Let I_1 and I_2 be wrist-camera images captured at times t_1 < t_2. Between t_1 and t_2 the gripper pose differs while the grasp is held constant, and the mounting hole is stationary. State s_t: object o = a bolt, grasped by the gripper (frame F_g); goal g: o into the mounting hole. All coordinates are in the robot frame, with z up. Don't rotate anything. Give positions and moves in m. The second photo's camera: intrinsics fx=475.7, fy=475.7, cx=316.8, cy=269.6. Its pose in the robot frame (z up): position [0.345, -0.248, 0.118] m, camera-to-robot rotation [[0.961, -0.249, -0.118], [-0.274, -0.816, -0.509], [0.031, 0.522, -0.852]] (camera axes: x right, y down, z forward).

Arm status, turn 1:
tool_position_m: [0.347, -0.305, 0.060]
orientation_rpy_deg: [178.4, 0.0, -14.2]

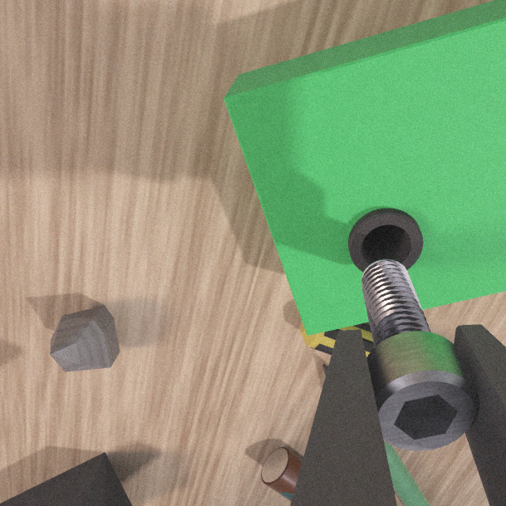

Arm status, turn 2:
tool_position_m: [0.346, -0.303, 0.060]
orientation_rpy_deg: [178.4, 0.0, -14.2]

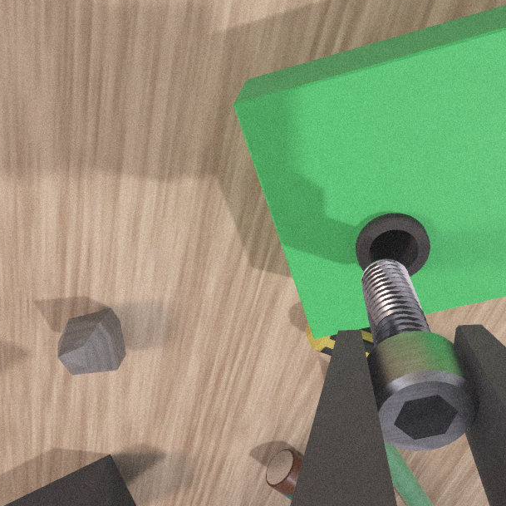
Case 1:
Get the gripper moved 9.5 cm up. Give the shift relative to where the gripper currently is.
[0.000, 0.000, 0.095]
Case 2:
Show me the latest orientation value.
[178.4, 0.0, -14.2]
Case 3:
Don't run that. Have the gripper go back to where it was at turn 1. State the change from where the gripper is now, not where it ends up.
[0.001, -0.002, 0.000]
